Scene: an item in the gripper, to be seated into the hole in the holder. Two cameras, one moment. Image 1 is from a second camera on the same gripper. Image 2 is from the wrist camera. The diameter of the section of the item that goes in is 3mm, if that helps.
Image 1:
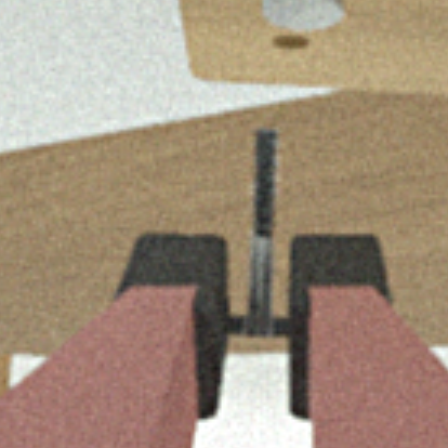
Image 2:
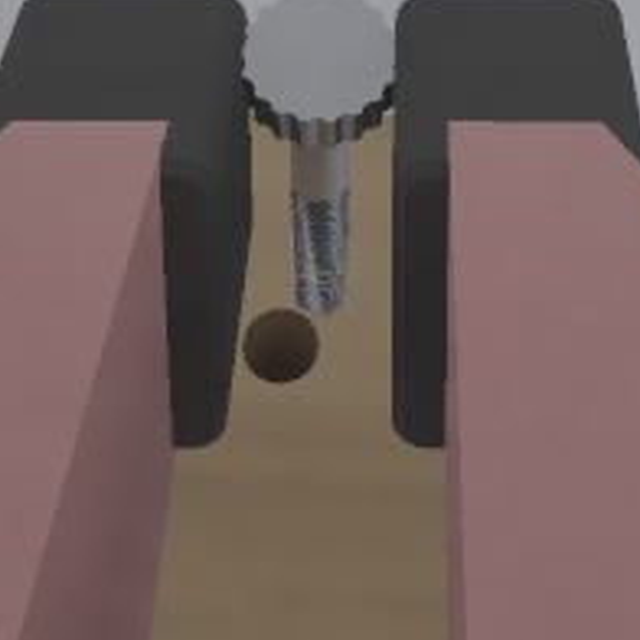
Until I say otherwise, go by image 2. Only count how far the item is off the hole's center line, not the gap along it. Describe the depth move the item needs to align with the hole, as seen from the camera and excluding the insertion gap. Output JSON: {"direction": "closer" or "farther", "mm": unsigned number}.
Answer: {"direction": "farther", "mm": 0.8}
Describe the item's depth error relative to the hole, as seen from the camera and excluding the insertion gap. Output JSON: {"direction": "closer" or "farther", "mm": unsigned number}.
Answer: {"direction": "closer", "mm": 0.8}
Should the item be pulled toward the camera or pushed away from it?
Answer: pushed
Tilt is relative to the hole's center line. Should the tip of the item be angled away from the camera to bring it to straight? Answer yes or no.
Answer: yes
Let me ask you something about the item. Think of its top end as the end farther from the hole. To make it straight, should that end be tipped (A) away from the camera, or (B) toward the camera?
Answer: B
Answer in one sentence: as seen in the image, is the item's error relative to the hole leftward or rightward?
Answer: Its error is rightward.
